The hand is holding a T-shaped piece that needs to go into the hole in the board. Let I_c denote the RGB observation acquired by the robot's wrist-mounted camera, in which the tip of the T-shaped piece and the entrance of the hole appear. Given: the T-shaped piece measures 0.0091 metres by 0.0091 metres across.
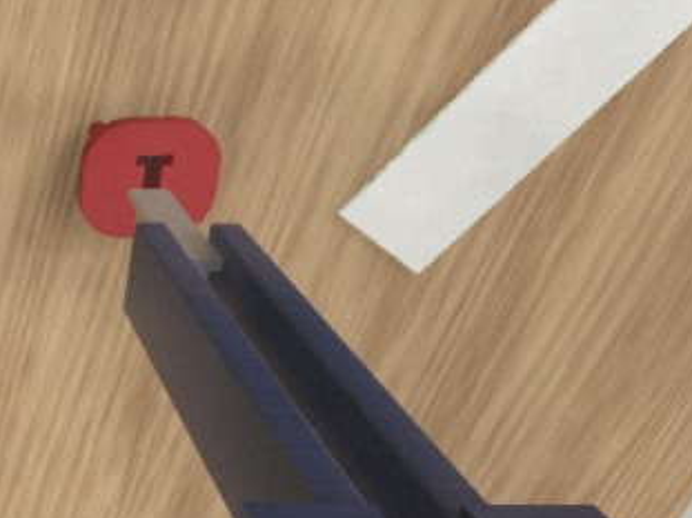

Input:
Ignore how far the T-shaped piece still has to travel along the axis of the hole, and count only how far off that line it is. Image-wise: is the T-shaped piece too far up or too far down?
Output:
Too far up
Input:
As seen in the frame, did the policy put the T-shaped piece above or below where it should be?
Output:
Above
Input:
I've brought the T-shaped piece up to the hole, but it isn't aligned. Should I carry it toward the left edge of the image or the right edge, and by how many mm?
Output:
The right edge, 9.5 mm
